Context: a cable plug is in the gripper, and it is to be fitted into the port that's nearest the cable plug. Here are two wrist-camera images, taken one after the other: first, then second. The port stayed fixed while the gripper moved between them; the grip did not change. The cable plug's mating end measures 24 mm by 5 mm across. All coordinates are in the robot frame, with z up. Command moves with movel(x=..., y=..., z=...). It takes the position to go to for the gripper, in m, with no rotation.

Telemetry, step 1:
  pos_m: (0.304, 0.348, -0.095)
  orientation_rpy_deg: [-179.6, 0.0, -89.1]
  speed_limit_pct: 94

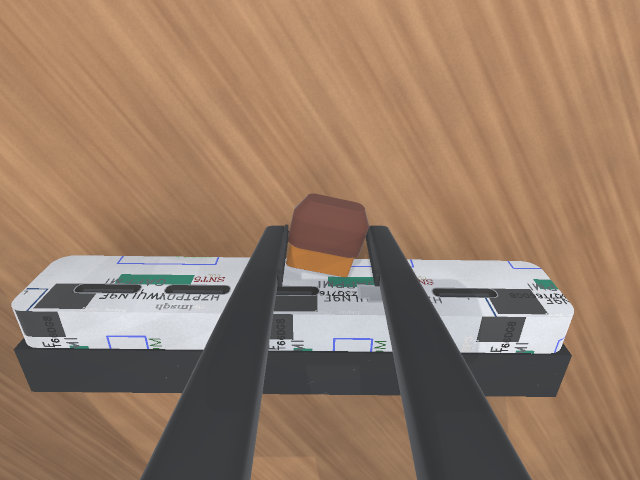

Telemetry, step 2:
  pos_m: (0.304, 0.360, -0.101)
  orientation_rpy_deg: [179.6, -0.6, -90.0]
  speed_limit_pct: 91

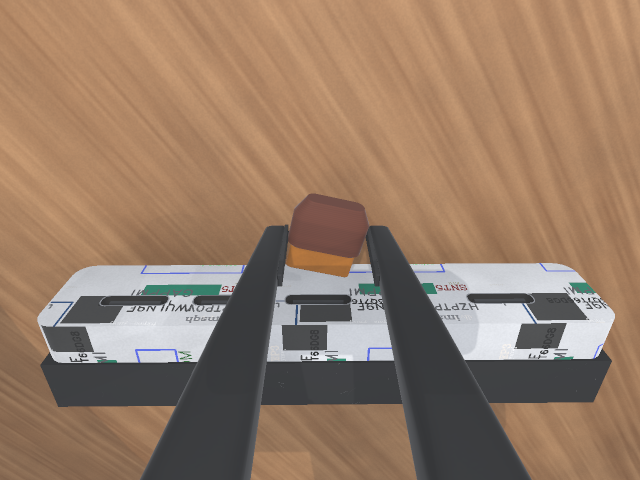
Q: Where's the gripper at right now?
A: (0.304, 0.360, -0.101)
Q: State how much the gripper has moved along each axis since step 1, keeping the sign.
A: (0.000, 0.012, -0.006)
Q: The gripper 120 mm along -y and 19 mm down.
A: movel(x=0.304, y=0.240, z=-0.120)
